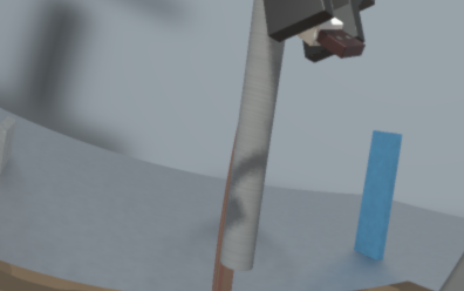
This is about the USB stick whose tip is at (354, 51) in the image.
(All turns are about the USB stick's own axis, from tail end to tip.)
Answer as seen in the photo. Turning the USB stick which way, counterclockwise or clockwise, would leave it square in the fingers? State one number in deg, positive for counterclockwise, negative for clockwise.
-22
